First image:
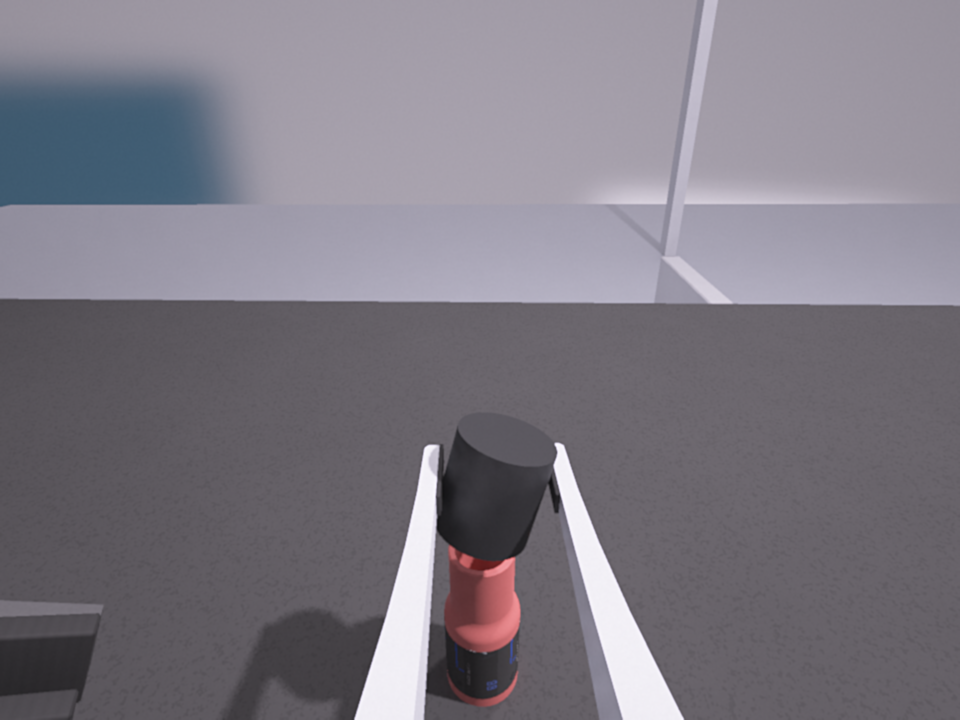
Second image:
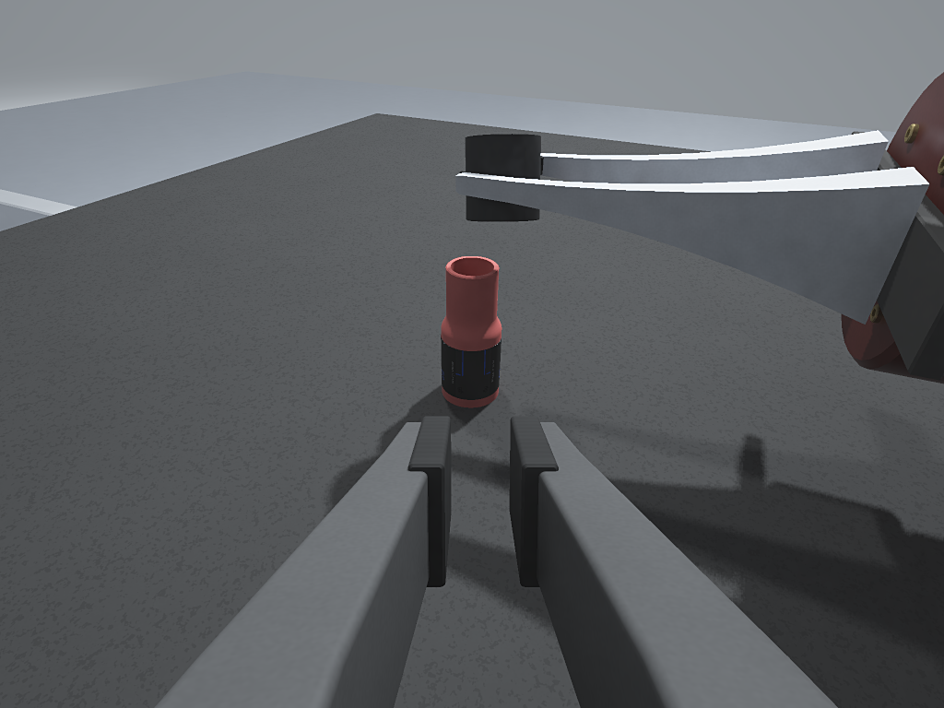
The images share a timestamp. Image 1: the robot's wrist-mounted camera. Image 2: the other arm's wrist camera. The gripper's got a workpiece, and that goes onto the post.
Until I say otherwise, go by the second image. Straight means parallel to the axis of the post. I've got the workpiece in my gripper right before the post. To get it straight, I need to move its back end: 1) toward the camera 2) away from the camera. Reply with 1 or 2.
1

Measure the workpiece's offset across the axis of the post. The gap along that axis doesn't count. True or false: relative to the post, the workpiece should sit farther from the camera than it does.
True

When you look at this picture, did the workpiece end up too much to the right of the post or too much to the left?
right

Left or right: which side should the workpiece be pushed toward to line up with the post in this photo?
left

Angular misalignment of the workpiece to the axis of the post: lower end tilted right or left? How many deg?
2 degrees right

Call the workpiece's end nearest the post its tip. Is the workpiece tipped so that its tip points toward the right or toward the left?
Its tip points toward the right.
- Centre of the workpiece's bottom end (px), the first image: [480, 526]
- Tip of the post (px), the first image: [481, 548]
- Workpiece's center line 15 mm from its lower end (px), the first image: [495, 476]
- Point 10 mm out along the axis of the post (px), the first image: [481, 522]
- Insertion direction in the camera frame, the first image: [0.01, 0.90, 0.44]
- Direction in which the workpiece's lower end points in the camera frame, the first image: [-0.25, 0.92, 0.30]
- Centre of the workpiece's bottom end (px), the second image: [502, 219]
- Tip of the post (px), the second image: [472, 266]
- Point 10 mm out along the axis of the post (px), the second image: [472, 240]
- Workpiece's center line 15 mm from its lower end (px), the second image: [502, 173]
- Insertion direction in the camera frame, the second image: [-0.02, 0.83, 0.55]
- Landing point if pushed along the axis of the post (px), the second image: [500, 272]
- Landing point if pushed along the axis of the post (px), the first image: [480, 580]
